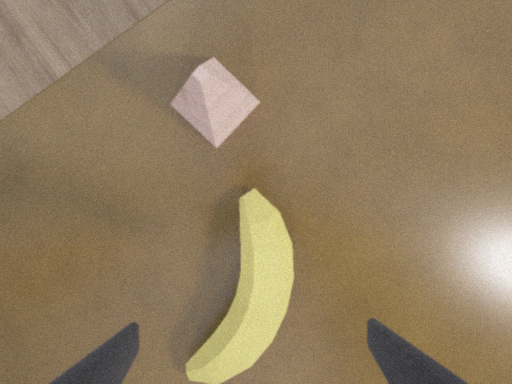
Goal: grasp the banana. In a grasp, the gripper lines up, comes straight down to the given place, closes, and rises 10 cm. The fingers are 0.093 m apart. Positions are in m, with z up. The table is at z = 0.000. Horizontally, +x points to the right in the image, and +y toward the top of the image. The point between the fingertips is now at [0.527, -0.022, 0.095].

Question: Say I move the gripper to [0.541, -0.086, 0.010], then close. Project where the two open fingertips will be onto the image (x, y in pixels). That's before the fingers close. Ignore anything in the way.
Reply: [202, 369] and [342, 367]

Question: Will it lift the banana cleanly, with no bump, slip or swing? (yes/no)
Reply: no

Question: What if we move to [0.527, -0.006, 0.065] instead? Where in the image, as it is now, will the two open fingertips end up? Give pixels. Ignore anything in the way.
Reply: [158, 276] and [347, 273]

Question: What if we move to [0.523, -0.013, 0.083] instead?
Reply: [136, 305] and [347, 301]

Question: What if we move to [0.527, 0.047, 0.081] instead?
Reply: [146, 167] and [359, 165]

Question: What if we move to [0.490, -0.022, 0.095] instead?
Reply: [46, 336] and [276, 332]
